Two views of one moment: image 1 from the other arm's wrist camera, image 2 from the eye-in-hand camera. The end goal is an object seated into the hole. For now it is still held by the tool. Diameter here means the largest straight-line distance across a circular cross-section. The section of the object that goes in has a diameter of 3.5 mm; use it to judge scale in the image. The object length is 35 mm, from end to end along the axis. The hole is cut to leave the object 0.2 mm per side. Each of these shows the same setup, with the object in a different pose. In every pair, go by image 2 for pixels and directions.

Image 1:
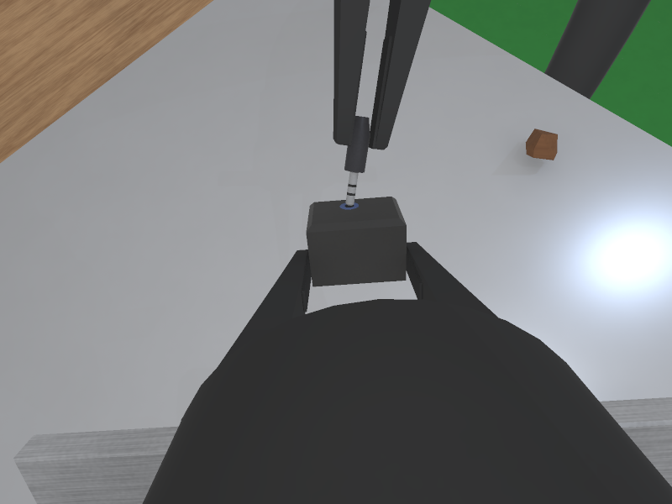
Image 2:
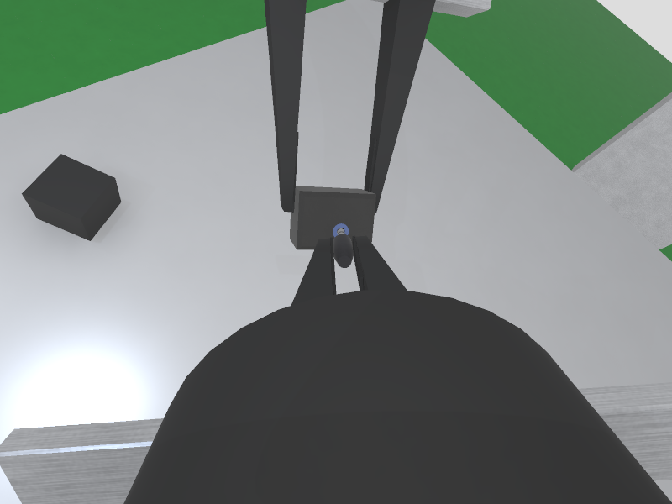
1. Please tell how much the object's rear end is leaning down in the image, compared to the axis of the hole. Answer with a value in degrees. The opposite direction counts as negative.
8
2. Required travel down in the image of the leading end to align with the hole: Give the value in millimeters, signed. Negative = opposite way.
0.1
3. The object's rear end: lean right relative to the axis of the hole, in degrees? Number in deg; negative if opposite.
-12
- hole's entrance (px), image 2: (340, 231)
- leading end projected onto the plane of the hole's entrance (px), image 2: (340, 231)
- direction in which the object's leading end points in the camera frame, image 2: [-0.03, -0.40, 0.92]

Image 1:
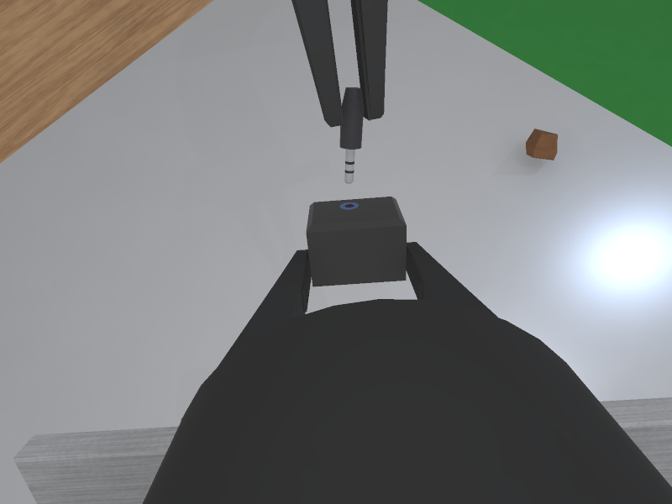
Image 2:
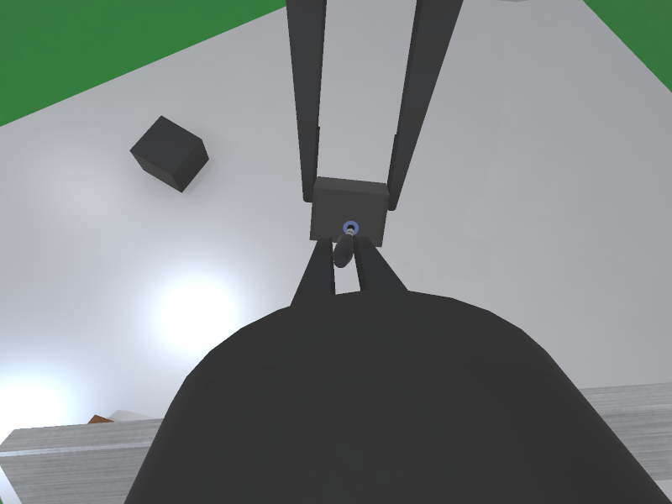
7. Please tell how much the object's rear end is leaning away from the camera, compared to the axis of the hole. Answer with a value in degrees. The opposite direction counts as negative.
0
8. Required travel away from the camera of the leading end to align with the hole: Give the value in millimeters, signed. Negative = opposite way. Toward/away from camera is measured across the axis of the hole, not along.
2.1
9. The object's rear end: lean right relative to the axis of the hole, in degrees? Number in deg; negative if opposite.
-6
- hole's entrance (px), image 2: (350, 228)
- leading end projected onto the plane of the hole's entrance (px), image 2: (350, 224)
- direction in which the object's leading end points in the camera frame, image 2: [0.15, -0.40, 0.90]

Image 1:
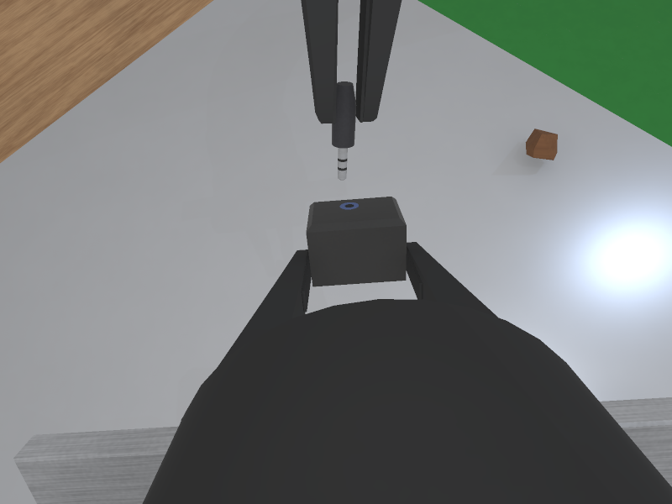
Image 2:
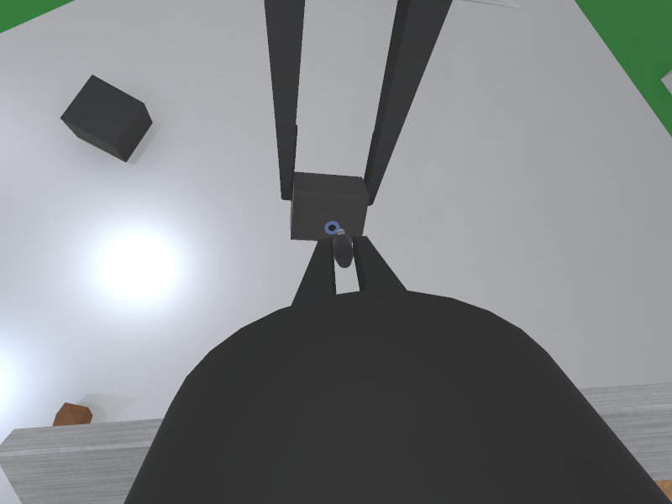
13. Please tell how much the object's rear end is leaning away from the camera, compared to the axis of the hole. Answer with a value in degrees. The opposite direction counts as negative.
-10
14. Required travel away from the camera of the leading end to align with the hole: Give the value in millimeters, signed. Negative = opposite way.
4.7
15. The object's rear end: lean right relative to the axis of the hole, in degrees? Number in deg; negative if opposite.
-2
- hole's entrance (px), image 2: (332, 227)
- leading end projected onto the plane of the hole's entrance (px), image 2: (337, 218)
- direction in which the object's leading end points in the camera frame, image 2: [-0.03, -0.40, 0.92]

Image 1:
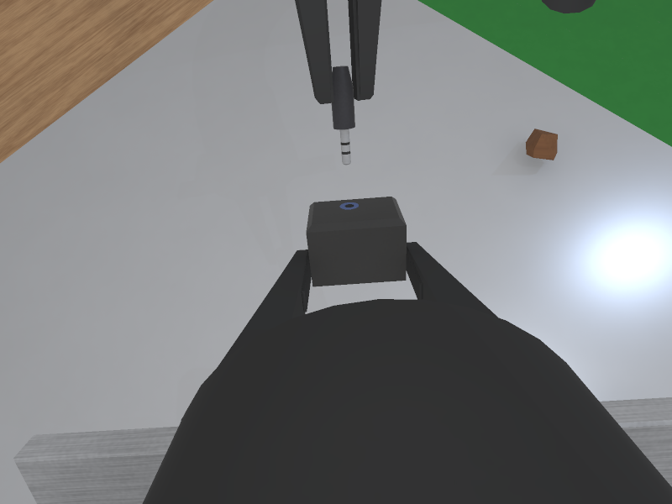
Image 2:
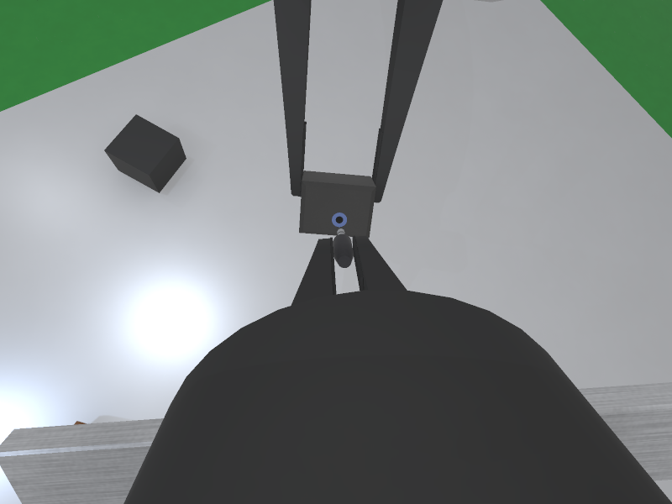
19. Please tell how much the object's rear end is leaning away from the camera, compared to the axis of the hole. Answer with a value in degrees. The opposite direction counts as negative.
0
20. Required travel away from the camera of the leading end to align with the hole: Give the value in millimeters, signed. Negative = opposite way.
0.0
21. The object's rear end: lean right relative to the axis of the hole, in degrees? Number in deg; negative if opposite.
0
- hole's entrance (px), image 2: (339, 219)
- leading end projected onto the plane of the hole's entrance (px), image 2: (339, 219)
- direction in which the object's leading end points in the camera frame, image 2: [-0.03, -0.40, 0.92]

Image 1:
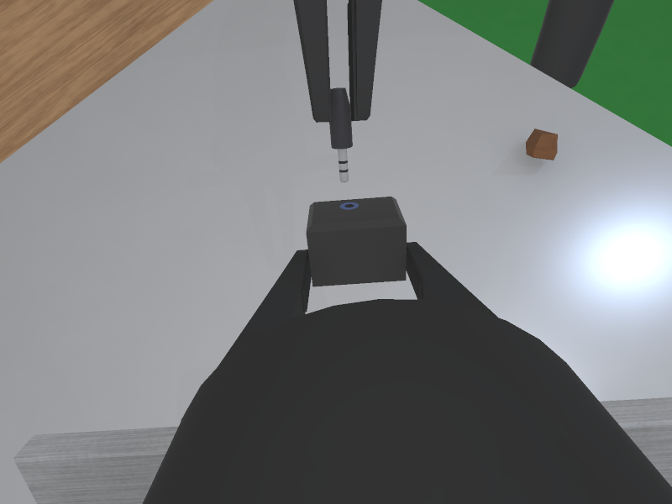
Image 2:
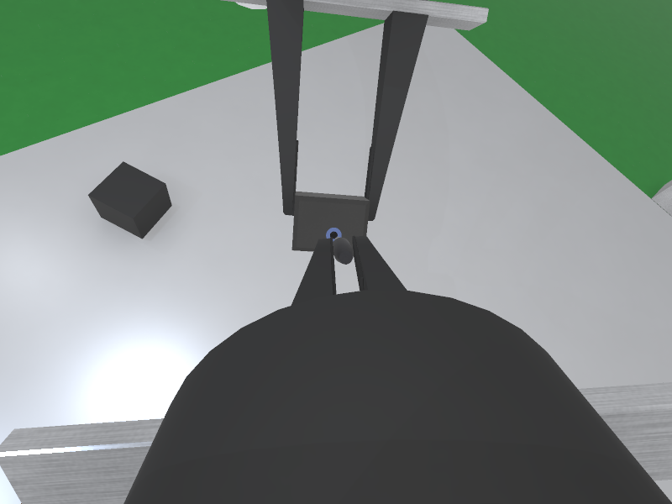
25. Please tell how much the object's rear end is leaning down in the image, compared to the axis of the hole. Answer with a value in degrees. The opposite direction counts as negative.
0
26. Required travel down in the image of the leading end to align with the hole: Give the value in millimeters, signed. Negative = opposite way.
-0.4
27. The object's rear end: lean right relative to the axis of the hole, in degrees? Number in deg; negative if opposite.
0
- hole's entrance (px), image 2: (333, 235)
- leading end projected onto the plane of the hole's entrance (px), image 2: (336, 236)
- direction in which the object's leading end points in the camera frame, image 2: [-0.08, -0.23, 0.97]

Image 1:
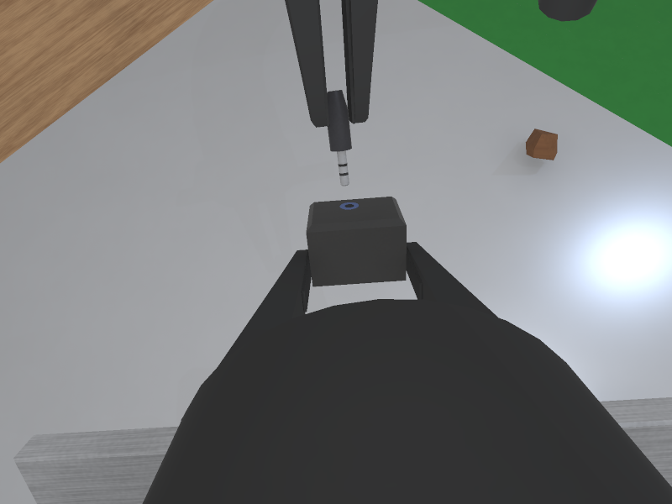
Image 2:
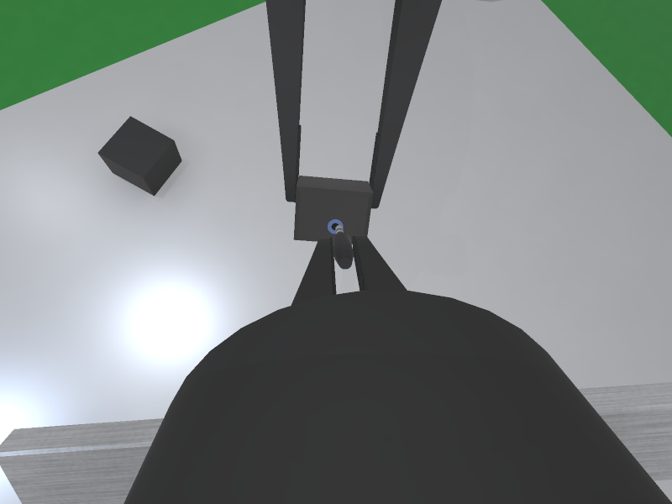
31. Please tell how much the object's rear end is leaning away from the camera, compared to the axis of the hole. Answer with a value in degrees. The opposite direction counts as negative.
4
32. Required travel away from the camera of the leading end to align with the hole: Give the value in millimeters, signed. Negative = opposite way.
2.7
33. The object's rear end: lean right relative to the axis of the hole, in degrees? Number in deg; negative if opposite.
2
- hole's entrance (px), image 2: (335, 226)
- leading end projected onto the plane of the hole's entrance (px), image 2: (338, 221)
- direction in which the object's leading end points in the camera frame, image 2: [-0.07, -0.47, 0.88]
